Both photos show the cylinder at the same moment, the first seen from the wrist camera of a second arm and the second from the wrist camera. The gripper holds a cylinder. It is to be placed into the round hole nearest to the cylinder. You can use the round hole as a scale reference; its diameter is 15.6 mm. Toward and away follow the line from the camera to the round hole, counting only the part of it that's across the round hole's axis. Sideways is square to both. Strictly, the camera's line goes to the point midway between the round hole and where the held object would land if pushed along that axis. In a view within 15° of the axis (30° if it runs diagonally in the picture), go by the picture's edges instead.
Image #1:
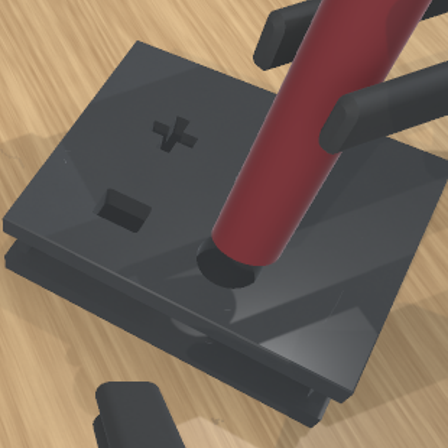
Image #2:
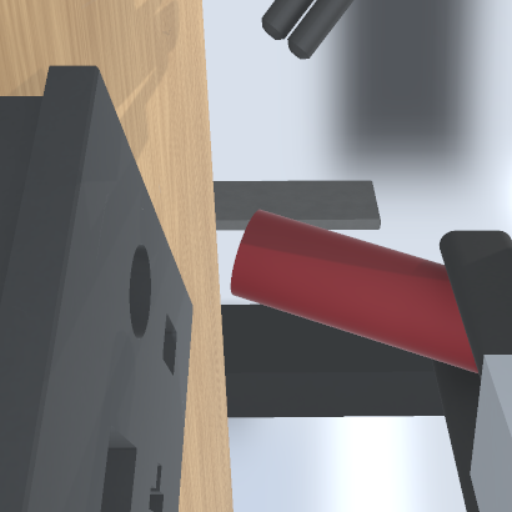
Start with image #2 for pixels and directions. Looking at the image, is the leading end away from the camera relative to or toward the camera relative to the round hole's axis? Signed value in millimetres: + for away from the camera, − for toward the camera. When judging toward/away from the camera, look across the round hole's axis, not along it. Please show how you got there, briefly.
Image #2: leading end at (247, 252), round hole at (140, 291)
Image #1: leading end at (245, 242), round hole at (229, 260)
Let g be the gap along the axis, d the offset away from image #2's camera, and s the offset downward in image #2
s ≈ -6.3 mm
In image #2 it looks 17.0 mm out along the axis: 0.98 g + 0.22 d + 0.01 s = 17.0
In image #1 it looks 1.3 mm across the axis (right is positive): -0.94 d - 0.35 s = 1.3
Solving: g = 17.2 mm, d = 1.0 mm
=> +1.0
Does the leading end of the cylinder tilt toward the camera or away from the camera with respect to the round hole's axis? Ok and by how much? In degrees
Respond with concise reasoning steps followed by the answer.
If it were straight, the cylinder would be seen about 85° from end-on
It's seen about 78° from end-on
Its tail end leans 85 - 78 = 7° toward the camera, so its leading end points away from the camera
=> Away, 7°
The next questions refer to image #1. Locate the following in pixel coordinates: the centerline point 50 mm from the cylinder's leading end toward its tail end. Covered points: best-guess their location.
(372, 5)
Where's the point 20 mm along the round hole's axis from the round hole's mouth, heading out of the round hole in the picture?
(254, 211)
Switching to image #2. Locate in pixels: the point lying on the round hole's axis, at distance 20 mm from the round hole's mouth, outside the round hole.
(263, 290)
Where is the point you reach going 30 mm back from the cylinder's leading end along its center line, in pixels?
(423, 306)
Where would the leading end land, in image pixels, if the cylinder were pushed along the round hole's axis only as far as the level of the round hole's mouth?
(142, 252)
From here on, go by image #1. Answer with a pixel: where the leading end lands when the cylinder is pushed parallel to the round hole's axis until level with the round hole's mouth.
(224, 282)
